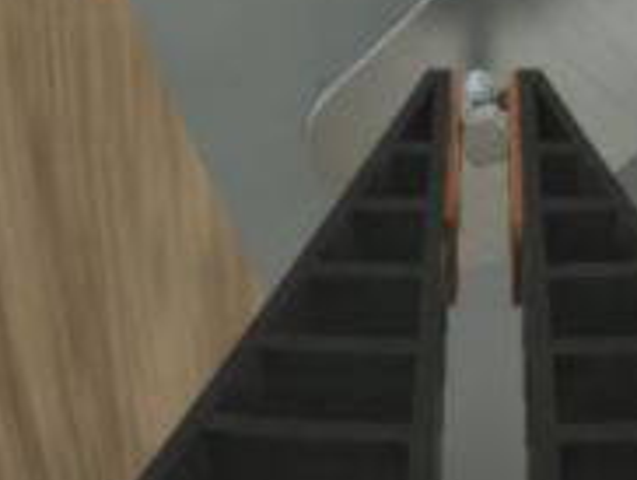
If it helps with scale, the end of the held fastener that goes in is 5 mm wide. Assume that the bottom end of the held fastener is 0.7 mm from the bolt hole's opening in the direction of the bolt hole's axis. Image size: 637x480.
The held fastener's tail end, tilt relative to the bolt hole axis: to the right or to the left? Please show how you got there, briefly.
Tip at [478, 82]
30 mm back along its center line: [483, 126]
If it were straight, that would be at [478, 171]
The difference has a component of 6.7 px to the right
At about 6.31 px/mm, that's 6.7 / 6.31 = 1.1 mm
Its tail end leans asin(1.1 / 30) = 2° that way, so its tip points to the left
So: Right
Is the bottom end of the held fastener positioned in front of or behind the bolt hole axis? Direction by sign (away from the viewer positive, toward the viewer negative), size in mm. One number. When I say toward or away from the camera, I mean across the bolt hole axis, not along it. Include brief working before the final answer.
Tip at [478, 82], bolt hole at [509, 100]
Gap along the axis ≈ 0.7 mm
Pushed straight in, it lands at [478, 80]
Its miss has a component of 20.4 px toward the viewer
Scale that way ≈ 4.62 px/mm
Offset = 20.4 / 4.62 = 4.4 mm
So: -4.4
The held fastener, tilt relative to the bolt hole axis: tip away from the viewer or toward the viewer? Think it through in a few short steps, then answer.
Tip at [478, 82]
30 mm back along its center line: [483, 126]
If it were straight, that would be at [478, 171]
The difference has a component of 41.5 px toward the viewer
At about 5.22 px/mm, that's 41.5 / 5.22 = 8.0 mm
Its tail end leans asin(8.0 / 30) = 15° that way, so its tip points away from the viewer
So: Away
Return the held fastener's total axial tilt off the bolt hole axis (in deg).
16 degrees
